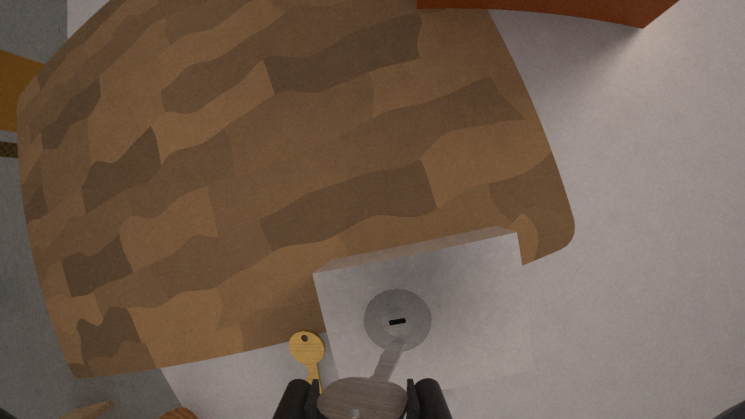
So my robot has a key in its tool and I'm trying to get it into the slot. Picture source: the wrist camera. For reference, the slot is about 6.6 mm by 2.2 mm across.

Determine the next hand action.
Tilt the key's back end 9 degrees right and 2 degrees towards the camera, pivoting on its tip. Turn it 13 degrees counterclockwise, as seen from its back end. Move the key 1.7 mm left and 3.9 mm towards the camera. Then slide it straight in.

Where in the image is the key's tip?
x=399, y=339

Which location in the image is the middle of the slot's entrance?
x=397, y=321

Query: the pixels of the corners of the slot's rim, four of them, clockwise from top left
x=388, y=320, x=405, y=317, x=406, y=322, x=389, y=325

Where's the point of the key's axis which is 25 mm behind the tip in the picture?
x=382, y=370

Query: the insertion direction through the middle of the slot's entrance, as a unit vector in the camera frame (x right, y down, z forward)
[0.12, -0.03, 0.99]

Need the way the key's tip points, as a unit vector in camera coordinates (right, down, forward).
[0.28, -0.05, 0.96]

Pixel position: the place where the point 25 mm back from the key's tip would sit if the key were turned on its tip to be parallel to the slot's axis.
x=395, y=369

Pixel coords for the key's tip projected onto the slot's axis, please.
x=396, y=329

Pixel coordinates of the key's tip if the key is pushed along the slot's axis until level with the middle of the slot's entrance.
x=400, y=331
